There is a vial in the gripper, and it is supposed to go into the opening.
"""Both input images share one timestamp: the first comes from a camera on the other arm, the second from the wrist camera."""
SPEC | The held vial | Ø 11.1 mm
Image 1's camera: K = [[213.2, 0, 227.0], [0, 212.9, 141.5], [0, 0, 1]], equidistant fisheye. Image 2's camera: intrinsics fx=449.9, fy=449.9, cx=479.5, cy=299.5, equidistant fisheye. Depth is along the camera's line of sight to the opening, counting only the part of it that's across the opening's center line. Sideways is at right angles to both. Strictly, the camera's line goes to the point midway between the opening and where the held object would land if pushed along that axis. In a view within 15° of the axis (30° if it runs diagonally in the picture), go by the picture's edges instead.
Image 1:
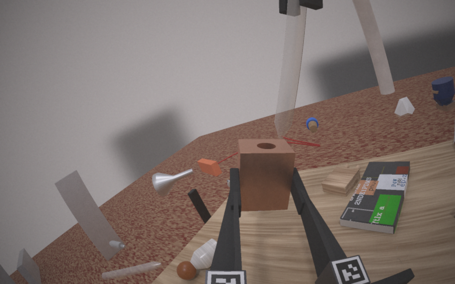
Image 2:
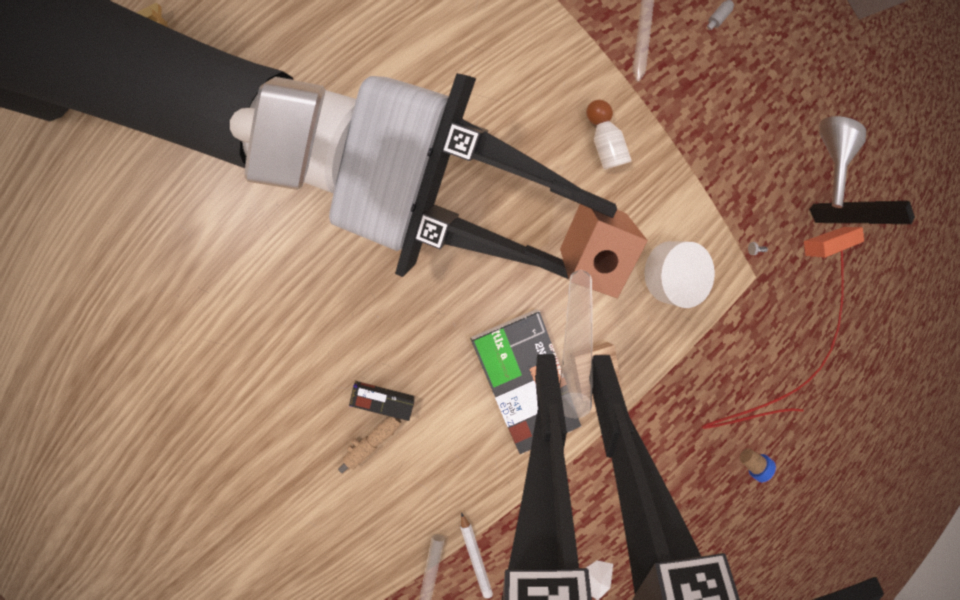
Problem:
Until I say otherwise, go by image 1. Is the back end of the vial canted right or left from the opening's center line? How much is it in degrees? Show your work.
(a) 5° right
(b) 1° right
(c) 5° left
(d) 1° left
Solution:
Tip at (280, 137)
50 mm back along its center line: (292, 59)
If it were straight, that would be at (284, 59)
The difference has a component of 7.4 px right
At about 1.68 px/mm, that's 7.4 / 1.68 = 4.4 mm
Its back end leans asin(4.4 / 50) = 5° that way, so its tip points left
Answer: a
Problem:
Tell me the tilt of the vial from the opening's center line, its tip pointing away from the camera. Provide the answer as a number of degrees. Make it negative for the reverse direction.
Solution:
8
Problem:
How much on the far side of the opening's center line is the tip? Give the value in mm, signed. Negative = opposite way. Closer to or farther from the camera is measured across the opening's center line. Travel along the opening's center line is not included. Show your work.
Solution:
Image 1: tip at (280, 137), opening at (266, 145)
Image 2: tip at (580, 272), opening at (605, 261)
Let g be the gap along the axis, d the offset away from image 1's camera, and s the offset to the right in image 1
s ≈ 9.3 mm
In image 1 it looks 5.8 mm out along the axis: 0.95 g + 0.32 d - 0.01 s = 5.8
In image 2 it looks -1.1 mm out along the axis: 0.45 g + 0.79 d + 0.41 s = -1.1
Solving: g = 10.3 mm, d = -12.1 mm
Answer: -12.1
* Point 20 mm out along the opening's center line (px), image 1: (267, 118)
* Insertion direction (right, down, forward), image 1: [0.00, 0.95, 0.31]
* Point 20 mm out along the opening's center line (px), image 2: (614, 278)
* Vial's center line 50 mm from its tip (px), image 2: (579, 322)
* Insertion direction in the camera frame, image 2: [0.05, -0.48, 0.88]
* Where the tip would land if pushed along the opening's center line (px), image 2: (577, 263)
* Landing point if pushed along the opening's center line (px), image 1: (279, 152)
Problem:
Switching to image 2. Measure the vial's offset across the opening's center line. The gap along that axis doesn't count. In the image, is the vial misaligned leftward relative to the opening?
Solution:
Yes
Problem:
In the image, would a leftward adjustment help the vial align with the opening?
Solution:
No
